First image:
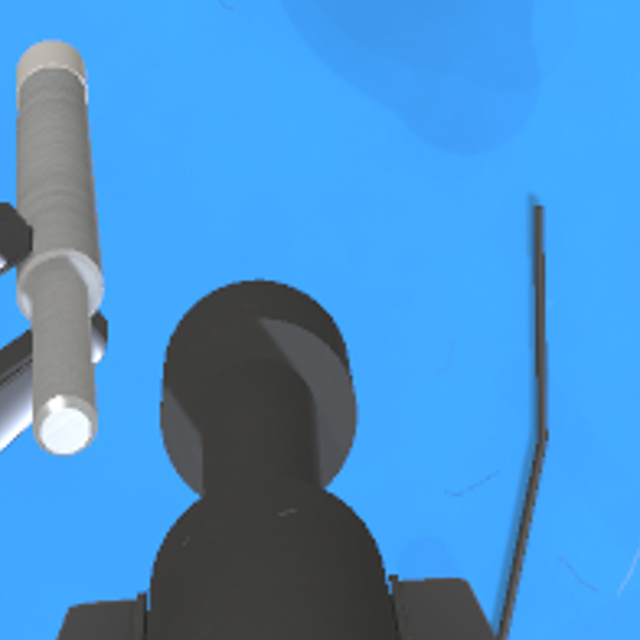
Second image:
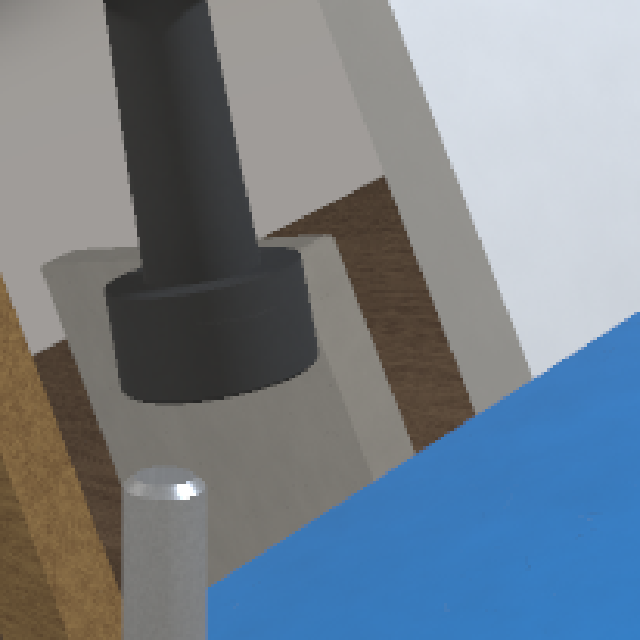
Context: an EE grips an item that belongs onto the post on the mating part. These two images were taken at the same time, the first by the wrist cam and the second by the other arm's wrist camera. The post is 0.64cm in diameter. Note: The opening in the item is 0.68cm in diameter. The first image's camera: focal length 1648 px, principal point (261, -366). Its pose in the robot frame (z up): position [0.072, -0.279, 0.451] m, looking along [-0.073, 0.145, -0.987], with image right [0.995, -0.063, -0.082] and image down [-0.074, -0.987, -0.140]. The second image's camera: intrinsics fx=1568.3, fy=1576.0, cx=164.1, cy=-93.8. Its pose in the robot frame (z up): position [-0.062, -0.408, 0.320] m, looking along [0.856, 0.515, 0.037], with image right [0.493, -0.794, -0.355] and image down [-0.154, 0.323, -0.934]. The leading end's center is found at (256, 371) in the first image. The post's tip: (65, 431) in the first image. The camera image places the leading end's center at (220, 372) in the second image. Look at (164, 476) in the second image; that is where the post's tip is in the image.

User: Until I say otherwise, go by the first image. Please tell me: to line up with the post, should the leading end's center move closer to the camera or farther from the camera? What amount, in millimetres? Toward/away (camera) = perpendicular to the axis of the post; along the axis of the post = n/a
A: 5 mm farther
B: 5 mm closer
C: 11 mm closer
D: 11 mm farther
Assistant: A
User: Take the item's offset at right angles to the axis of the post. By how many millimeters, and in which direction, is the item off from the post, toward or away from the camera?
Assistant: 5 mm toward the camera
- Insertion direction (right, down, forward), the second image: [0.00, 1.00, -0.06]
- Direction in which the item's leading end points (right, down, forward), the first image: [-0.03, -0.01, 1.00]
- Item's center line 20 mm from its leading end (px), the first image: (262, 479)
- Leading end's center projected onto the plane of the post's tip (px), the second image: (220, 411)
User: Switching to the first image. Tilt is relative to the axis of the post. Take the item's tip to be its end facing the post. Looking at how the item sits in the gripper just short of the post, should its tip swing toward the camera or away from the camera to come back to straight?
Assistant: Its tip should swing 8° toward the camera.
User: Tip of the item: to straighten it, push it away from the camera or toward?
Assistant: Toward
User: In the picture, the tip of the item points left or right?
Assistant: right
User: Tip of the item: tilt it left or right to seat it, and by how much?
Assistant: Left by 6°
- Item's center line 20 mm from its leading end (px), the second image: (181, 150)
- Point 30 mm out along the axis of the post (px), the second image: (164, 84)
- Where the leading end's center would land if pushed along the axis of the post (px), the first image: (251, 351)
